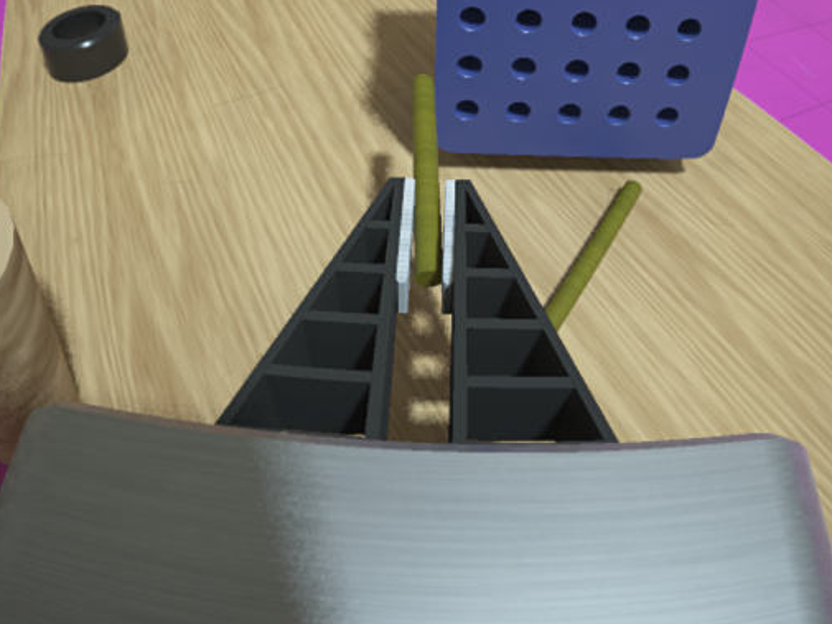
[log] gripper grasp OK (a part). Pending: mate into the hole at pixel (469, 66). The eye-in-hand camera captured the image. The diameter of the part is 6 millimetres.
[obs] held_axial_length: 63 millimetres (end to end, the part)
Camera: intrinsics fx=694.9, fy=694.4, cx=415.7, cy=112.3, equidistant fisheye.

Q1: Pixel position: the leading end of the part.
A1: x=423, y=83

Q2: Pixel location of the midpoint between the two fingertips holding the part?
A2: x=429, y=196

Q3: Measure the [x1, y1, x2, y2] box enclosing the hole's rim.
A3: [457, 56, 481, 76]

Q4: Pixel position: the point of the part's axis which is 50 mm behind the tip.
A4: x=427, y=230

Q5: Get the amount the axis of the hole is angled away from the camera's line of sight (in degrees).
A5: 33 deg

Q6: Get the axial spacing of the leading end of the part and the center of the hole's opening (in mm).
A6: 9.3 mm

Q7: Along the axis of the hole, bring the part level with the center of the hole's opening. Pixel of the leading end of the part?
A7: x=424, y=64

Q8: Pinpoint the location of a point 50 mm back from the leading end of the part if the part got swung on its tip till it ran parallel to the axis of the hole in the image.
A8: x=413, y=218

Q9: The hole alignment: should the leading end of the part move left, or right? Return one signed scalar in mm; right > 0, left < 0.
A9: 12.4

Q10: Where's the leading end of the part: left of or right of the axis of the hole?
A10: Left

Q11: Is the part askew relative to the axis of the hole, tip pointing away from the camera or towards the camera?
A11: Towards
